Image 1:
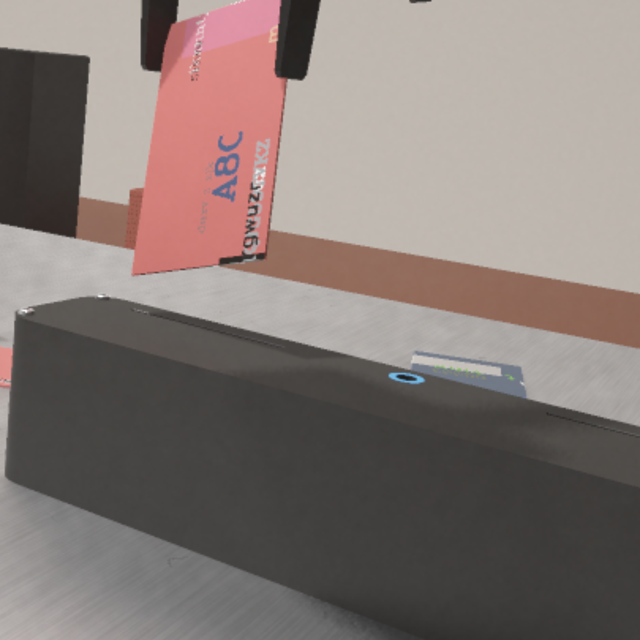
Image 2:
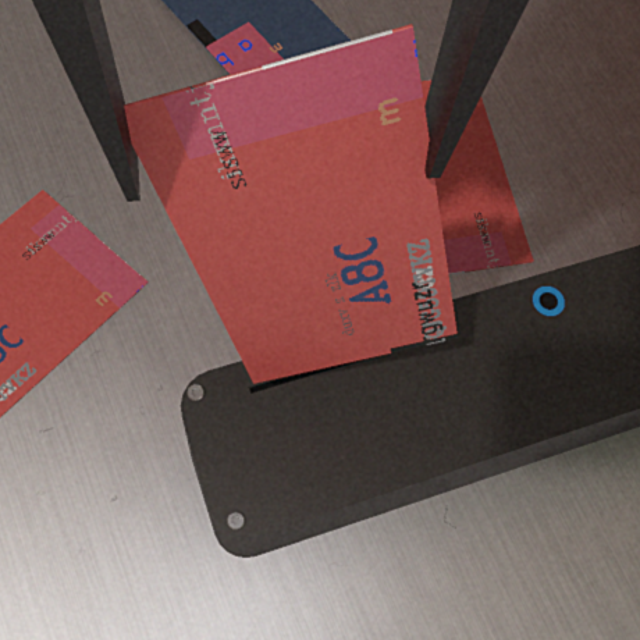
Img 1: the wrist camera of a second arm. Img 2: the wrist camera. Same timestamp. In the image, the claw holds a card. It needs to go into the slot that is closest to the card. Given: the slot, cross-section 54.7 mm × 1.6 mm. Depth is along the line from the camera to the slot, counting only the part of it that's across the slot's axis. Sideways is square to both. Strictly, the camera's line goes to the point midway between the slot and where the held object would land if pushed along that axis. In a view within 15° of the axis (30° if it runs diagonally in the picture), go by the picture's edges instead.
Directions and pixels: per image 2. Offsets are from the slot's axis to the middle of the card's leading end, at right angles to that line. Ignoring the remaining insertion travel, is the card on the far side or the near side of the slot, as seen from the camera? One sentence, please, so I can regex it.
It is on the near side.
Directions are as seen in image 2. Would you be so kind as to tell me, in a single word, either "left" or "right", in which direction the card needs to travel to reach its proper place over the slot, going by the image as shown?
left
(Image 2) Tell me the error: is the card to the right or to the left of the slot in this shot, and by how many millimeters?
To the right, 2.6 millimeters
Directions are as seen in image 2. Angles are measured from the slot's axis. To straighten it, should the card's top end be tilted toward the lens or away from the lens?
Toward the lens, 10 degrees.
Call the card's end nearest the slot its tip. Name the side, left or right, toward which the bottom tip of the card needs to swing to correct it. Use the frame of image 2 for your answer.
left
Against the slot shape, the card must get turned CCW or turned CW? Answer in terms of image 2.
CCW
